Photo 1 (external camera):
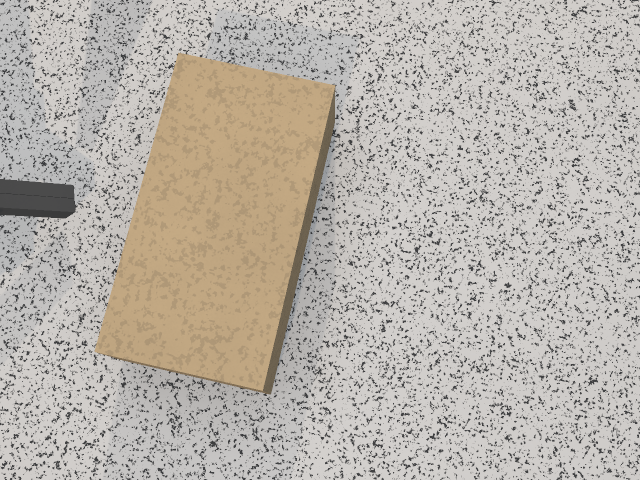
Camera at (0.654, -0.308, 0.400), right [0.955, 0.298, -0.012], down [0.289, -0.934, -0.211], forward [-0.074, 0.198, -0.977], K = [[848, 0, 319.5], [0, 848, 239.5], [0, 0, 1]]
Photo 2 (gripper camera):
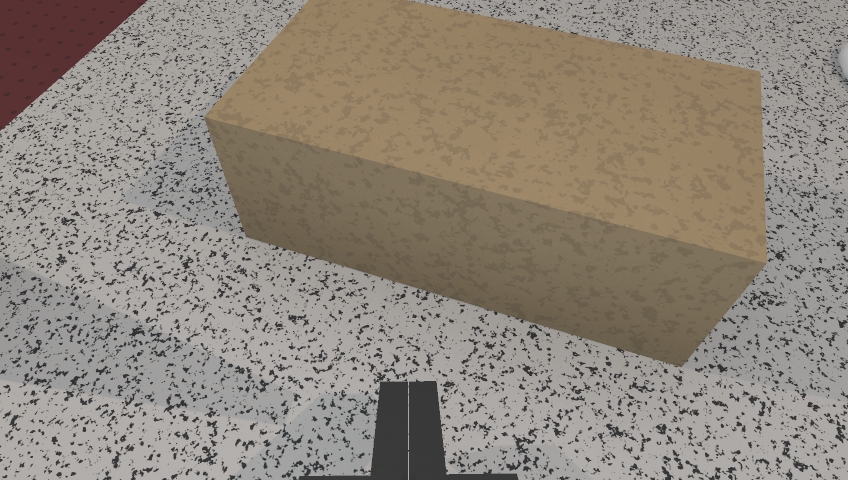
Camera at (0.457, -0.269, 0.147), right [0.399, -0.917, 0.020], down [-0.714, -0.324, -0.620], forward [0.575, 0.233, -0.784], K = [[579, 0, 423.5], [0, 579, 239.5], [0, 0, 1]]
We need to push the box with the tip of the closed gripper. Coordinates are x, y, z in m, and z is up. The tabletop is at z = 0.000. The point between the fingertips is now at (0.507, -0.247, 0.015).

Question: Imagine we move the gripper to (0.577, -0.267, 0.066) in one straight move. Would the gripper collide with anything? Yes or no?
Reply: Yes

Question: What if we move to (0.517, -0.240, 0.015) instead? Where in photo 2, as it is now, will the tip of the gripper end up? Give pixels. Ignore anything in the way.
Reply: (400, 357)

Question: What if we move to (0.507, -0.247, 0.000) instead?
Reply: (408, 425)
